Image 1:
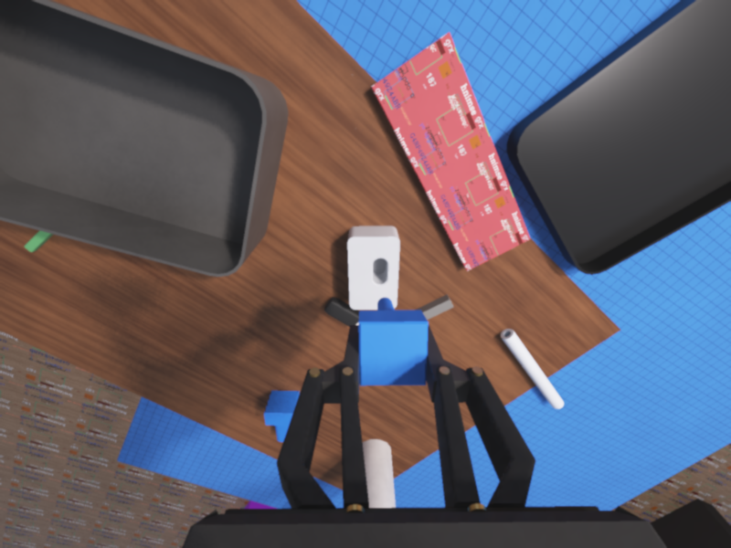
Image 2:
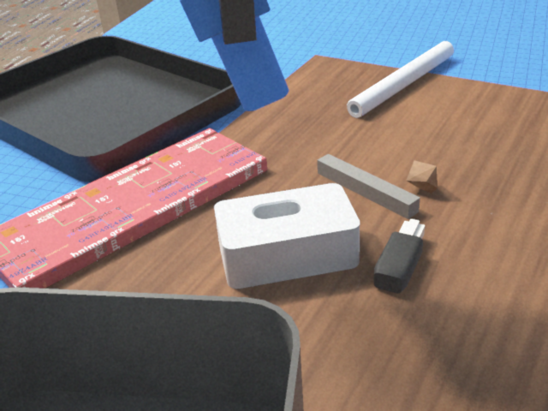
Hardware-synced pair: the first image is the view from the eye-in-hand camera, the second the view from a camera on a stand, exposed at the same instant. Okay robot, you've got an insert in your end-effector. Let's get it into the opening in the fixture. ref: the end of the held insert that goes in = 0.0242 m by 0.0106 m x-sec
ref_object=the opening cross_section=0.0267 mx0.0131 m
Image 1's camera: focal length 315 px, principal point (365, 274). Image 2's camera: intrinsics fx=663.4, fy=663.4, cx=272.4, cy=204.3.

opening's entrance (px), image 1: (380, 272)
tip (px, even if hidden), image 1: (384, 313)
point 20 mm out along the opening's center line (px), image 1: (381, 283)
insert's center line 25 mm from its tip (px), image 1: (387, 325)
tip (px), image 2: (267, 100)
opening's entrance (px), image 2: (277, 209)
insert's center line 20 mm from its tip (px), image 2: (252, 66)
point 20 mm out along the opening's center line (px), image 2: (275, 178)
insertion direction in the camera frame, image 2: [0.06, 0.82, 0.57]
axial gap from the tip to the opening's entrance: 66.0 mm
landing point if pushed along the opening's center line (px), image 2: (275, 209)
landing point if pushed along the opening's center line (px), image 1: (380, 271)
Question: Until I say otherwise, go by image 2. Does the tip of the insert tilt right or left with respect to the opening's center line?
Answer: right
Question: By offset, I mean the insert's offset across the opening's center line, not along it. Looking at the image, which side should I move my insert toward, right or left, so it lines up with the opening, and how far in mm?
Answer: Right, 1.2 mm
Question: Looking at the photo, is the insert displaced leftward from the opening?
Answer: Yes
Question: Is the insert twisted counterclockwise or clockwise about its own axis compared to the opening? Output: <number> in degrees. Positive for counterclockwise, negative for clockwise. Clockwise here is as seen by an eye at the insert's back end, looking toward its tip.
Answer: 0
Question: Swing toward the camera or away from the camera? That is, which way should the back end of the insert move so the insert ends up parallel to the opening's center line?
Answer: away
